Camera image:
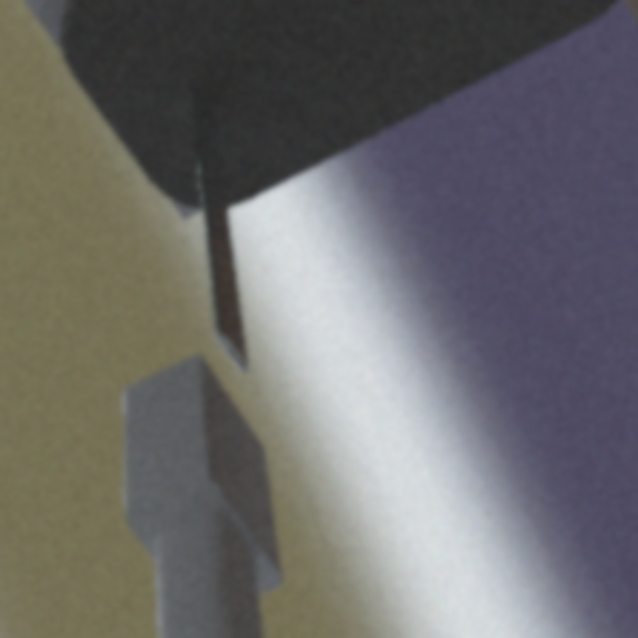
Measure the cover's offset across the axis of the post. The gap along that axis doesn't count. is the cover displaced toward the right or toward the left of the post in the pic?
toward the left

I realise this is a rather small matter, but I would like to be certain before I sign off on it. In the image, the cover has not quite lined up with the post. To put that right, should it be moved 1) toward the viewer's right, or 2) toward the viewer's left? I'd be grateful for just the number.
1

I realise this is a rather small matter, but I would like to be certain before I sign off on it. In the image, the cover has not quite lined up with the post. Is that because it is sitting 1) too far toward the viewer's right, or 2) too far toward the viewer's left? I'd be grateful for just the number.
2

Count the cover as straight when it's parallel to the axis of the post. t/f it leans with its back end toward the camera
true

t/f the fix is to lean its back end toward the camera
false

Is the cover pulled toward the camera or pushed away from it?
pushed

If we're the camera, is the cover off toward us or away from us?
away from us
